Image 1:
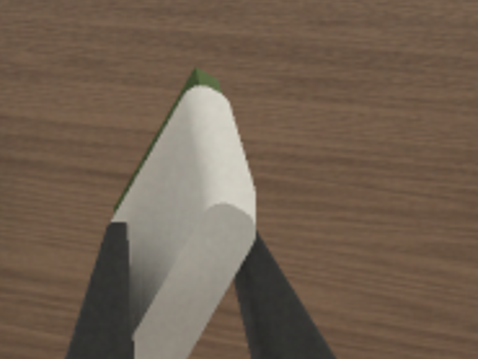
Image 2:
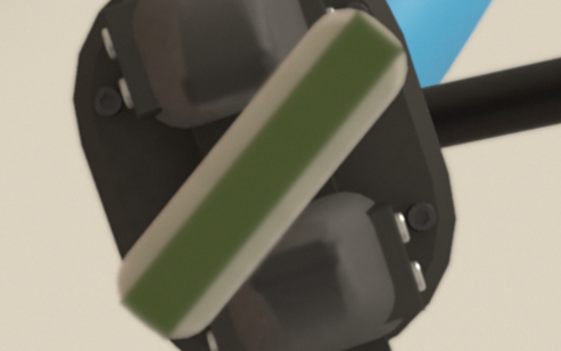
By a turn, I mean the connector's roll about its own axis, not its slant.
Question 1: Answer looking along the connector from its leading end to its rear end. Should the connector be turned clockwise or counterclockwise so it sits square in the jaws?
Clockwise
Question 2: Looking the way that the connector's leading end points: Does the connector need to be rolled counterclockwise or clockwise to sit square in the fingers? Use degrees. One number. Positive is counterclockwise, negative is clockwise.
32
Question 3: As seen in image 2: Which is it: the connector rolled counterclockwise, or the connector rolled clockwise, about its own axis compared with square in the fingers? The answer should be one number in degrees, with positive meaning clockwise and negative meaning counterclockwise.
-32
